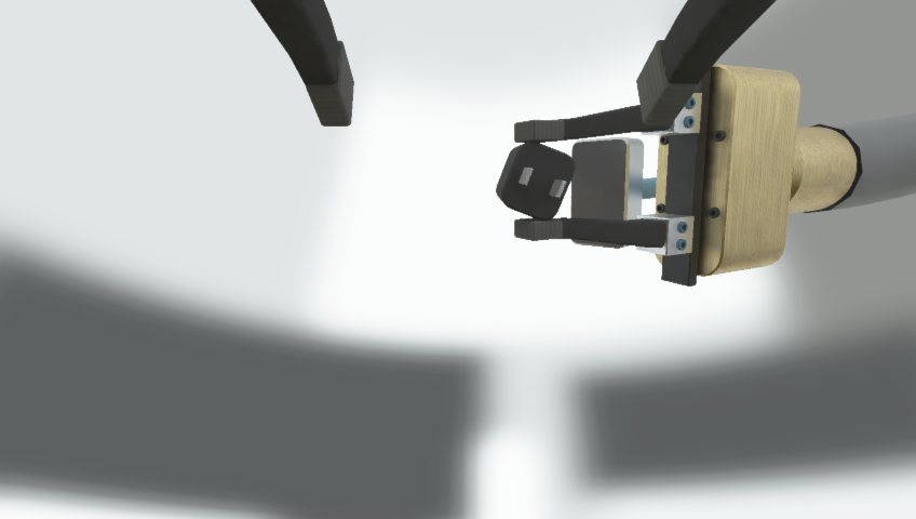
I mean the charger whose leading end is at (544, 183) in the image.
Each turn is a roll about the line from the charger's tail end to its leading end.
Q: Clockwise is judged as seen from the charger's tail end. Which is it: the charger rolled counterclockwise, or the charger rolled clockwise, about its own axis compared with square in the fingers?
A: Counterclockwise
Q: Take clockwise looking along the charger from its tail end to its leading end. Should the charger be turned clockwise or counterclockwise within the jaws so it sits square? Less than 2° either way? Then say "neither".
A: Clockwise
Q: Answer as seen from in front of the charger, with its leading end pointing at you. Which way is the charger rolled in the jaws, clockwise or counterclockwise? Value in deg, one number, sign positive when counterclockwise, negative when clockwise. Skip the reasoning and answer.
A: -22
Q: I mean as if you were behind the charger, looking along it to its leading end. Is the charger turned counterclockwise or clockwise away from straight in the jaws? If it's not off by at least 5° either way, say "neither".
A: Counterclockwise
